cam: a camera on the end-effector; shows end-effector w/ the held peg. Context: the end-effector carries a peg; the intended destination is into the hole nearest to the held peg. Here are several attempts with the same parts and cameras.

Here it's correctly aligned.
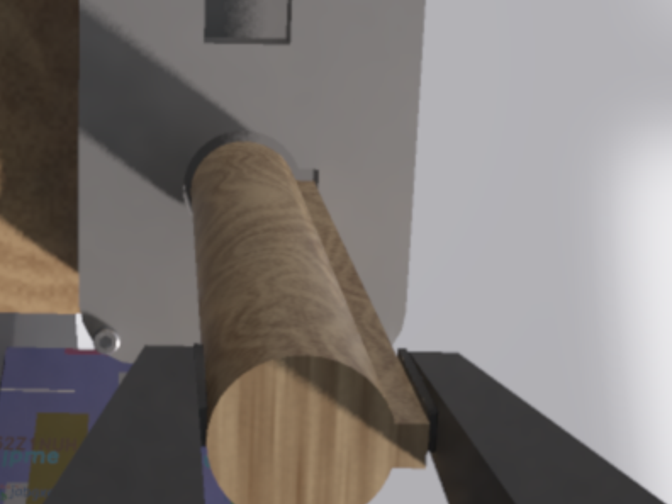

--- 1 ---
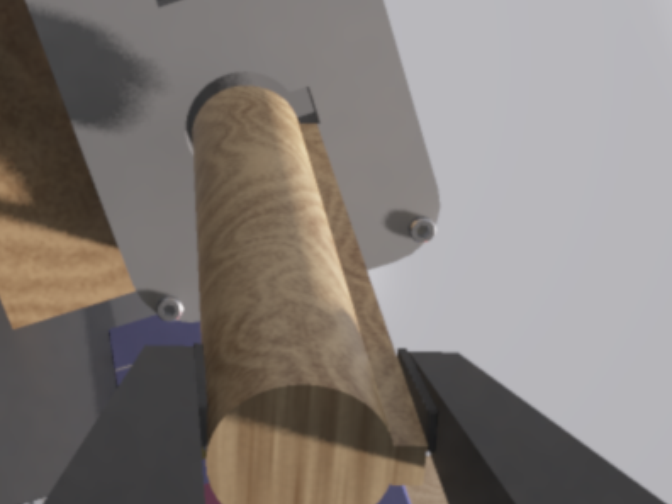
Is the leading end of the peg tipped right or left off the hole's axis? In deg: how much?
Right, 3.0°

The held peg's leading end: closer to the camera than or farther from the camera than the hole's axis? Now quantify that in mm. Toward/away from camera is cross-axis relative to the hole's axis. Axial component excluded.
Closer, 1.4 mm

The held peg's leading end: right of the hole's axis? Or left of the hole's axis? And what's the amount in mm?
0.0 mm

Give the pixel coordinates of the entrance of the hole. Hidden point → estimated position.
[243, 127]

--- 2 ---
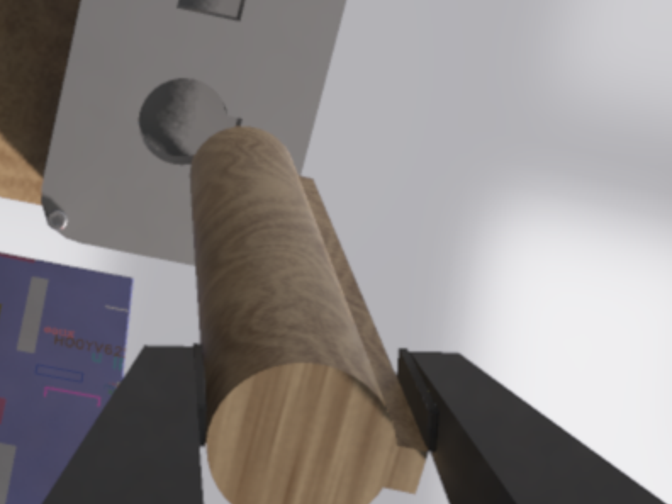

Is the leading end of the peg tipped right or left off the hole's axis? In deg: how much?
Right, 3.0°

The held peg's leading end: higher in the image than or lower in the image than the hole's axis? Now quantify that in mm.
Higher, 6.0 mm

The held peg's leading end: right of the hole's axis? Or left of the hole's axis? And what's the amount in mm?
Right, 7.0 mm

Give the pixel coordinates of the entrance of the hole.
[183, 122]

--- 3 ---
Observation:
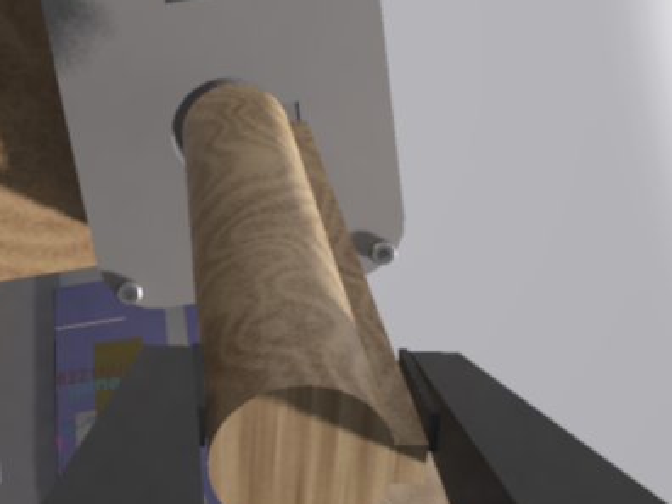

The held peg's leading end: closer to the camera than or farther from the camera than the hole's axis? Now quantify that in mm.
Closer, 4.3 mm

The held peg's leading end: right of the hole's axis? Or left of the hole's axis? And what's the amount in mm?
Right, 1.3 mm

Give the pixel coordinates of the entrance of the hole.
[228, 131]

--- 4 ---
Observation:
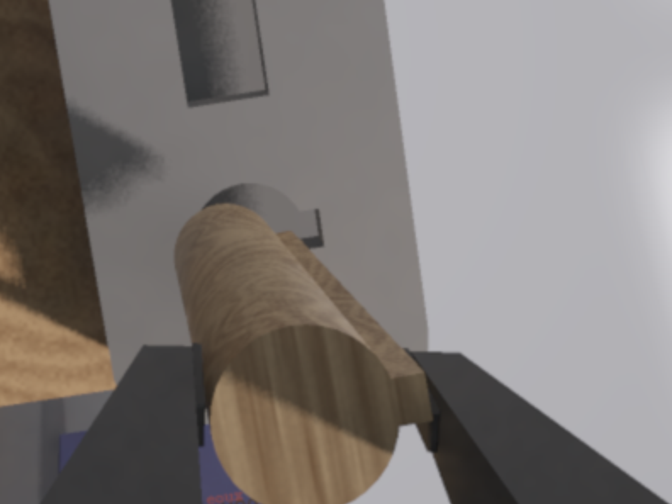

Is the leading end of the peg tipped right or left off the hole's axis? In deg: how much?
Left, 3.2°

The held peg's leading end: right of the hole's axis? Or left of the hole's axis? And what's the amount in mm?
Left, 5.4 mm

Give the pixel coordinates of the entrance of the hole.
[249, 238]

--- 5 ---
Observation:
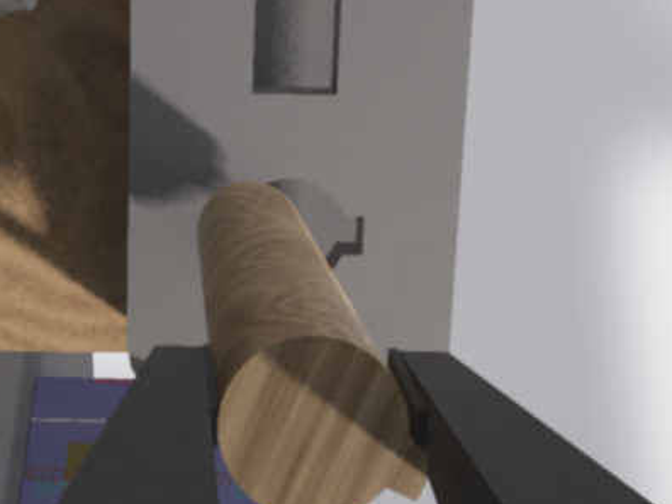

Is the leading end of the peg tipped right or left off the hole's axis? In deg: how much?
Left, 1.7°

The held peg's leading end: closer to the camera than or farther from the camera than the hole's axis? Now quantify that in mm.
Closer, 4.5 mm

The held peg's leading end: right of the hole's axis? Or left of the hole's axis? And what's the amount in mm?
Left, 7.4 mm

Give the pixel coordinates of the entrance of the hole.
[289, 234]

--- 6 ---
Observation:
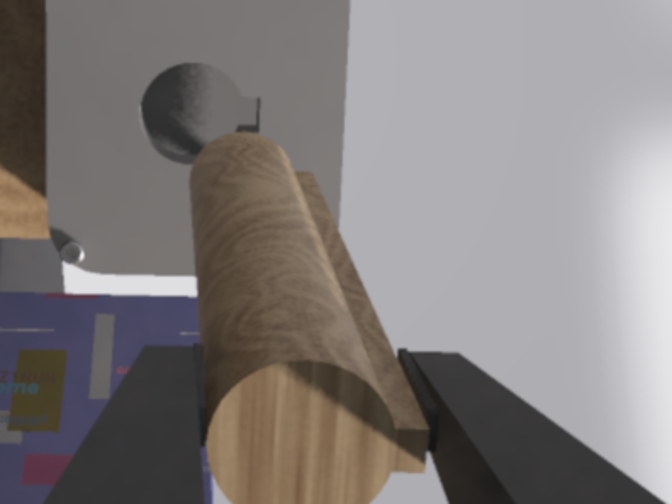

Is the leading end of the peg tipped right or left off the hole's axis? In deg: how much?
Left, 0.3°

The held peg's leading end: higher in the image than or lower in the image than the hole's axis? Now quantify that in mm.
Lower, 6.8 mm

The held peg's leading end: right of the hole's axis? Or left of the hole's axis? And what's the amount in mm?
Right, 9.0 mm

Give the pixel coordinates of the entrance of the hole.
[192, 114]

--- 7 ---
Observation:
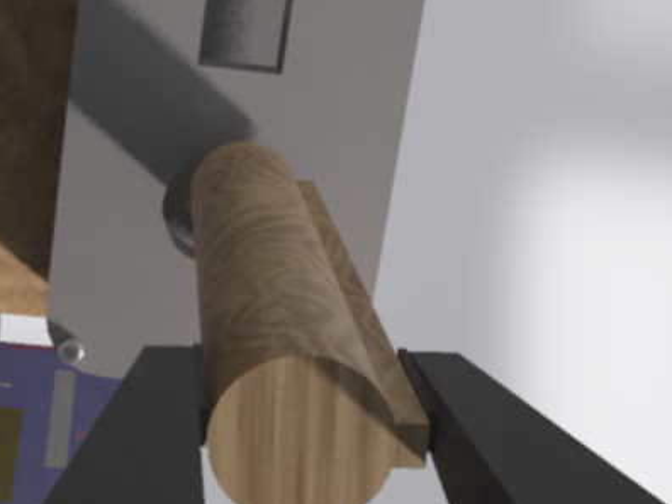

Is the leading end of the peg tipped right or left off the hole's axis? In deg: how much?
Right, 2.6°

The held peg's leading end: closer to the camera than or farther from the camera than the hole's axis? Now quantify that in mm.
Closer, 3.4 mm

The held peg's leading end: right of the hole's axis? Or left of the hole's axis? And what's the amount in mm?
Right, 5.4 mm

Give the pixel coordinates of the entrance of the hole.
[220, 210]
